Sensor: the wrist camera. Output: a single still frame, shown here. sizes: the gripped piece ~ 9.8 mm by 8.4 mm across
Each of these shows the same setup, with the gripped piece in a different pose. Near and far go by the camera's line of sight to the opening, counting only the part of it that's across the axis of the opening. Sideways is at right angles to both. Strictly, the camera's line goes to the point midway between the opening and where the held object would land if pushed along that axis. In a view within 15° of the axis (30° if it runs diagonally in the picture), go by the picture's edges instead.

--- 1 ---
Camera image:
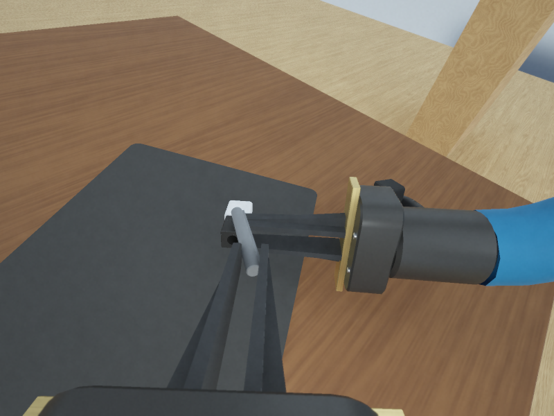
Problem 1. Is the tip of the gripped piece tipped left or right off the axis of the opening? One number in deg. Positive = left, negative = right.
16
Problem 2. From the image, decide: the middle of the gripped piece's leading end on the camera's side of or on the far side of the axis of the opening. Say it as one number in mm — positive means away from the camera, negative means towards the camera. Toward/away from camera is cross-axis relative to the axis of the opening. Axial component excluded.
-31.5
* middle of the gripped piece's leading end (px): [236, 211]
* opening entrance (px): [232, 240]
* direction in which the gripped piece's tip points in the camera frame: [-0.27, -0.49, 0.83]
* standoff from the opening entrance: 5.6 mm

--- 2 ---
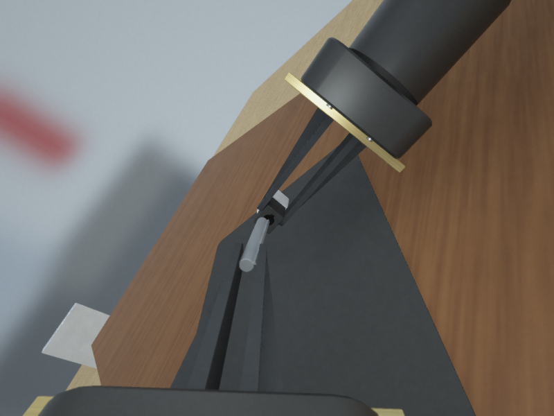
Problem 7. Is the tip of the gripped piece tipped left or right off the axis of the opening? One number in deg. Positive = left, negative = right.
1
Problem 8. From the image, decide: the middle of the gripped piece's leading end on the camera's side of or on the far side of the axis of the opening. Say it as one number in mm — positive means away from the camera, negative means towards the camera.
-1.5
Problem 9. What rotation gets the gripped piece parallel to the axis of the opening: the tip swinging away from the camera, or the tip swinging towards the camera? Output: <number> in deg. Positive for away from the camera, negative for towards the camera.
-1
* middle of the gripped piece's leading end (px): [262, 222]
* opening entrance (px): [268, 220]
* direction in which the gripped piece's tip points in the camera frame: [0.08, -0.31, 0.95]
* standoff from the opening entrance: 11.3 mm

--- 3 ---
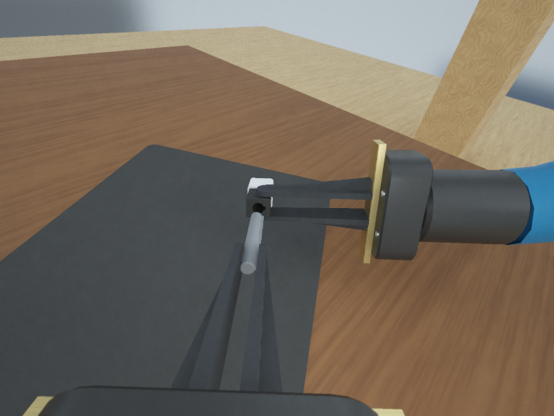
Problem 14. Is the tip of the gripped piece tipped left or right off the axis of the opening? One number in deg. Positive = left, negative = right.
0
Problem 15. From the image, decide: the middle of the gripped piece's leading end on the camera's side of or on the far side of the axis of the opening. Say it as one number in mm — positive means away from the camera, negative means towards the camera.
0.0
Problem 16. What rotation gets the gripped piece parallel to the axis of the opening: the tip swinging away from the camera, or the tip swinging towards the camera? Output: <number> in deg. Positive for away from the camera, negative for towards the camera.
0
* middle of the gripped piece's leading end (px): [256, 216]
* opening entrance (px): [258, 208]
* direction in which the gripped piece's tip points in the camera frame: [0.01, -0.40, 0.92]
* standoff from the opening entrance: 16.2 mm

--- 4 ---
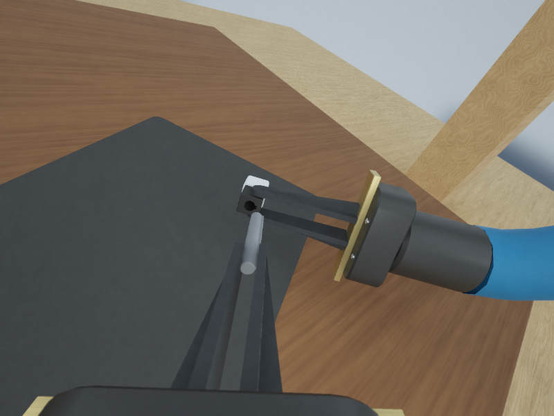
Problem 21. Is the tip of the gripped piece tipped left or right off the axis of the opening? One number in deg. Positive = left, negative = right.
2
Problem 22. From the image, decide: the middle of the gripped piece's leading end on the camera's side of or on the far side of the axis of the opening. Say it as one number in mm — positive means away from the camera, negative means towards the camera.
-4.2
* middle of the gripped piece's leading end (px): [256, 216]
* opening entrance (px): [249, 205]
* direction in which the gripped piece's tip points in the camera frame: [0.01, -0.40, 0.92]
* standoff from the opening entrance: 24.5 mm

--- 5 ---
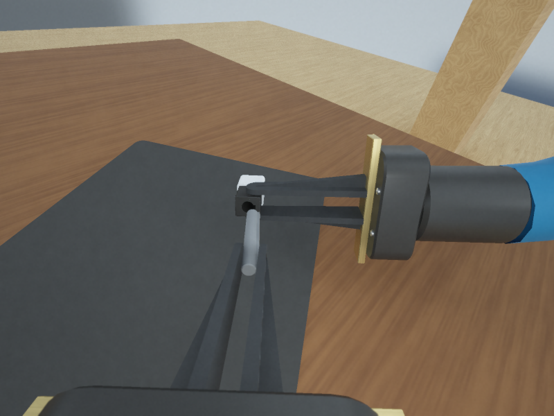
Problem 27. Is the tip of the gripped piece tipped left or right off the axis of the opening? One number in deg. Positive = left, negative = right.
3
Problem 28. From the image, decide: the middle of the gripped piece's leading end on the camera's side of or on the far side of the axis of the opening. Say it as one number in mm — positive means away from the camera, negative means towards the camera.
1.5
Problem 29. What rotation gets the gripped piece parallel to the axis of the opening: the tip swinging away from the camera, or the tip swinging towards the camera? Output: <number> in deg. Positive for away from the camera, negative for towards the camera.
2
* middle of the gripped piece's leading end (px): [252, 213]
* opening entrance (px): [247, 207]
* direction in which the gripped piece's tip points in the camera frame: [-0.05, -0.45, 0.89]
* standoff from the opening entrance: 7.2 mm

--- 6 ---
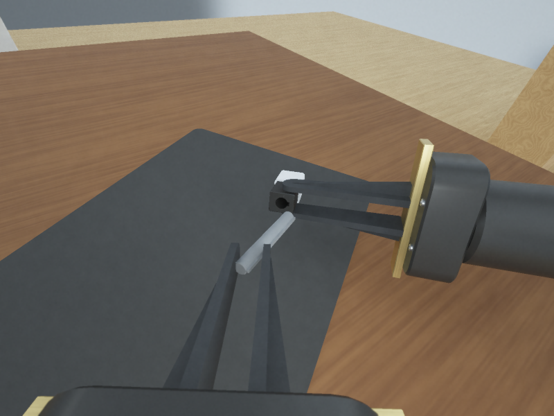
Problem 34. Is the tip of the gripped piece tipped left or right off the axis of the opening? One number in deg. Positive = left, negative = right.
-13
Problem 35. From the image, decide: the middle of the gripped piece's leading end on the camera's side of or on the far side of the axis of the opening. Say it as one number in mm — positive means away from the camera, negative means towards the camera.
1.8
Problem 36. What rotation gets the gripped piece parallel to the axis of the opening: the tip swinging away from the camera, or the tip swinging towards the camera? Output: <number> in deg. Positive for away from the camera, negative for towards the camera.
7
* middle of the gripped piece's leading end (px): [288, 216]
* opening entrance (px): [281, 203]
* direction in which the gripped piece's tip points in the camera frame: [0.45, -0.42, 0.79]
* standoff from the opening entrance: 11.1 mm

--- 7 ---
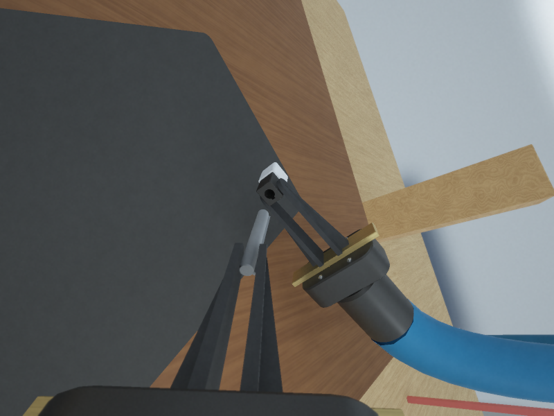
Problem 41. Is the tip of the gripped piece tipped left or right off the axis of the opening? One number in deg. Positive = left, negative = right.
-1
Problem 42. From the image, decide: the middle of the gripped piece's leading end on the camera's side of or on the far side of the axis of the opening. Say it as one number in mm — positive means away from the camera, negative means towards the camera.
-3.6
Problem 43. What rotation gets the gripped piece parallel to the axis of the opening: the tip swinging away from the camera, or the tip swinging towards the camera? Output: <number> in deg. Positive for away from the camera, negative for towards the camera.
0
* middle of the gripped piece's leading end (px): [263, 213]
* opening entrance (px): [269, 194]
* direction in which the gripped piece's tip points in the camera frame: [0.10, -0.45, 0.89]
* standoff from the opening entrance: 44.3 mm

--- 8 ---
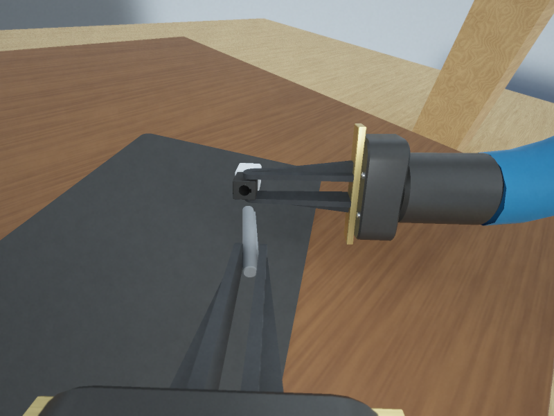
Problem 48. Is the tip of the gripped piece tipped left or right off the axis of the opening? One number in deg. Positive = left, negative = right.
8
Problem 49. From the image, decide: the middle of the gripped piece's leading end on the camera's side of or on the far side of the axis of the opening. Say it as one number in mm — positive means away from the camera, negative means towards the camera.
2.0
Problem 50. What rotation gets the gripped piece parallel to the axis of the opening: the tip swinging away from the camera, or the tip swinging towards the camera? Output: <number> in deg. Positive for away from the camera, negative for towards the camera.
4
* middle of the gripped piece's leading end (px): [248, 210]
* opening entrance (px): [244, 190]
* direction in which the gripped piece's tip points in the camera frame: [-0.11, -0.51, 0.85]
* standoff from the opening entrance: 30.4 mm
